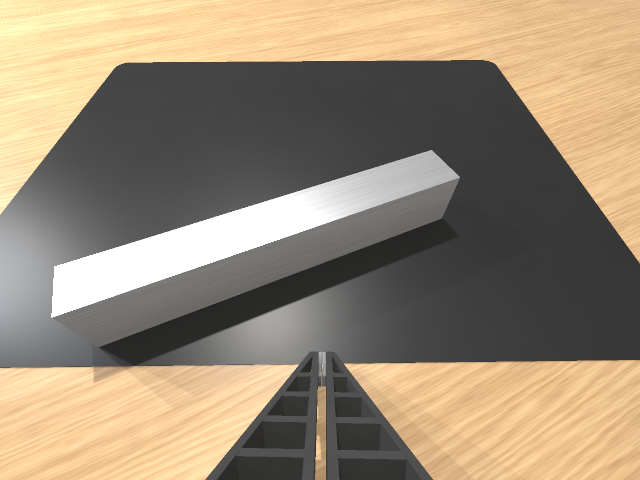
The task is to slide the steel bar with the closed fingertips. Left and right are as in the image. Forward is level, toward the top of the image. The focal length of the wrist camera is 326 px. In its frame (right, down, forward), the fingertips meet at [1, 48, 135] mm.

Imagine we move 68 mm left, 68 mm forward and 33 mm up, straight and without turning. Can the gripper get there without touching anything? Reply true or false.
false

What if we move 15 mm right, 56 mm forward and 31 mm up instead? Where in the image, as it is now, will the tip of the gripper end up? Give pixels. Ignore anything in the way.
[356, 205]
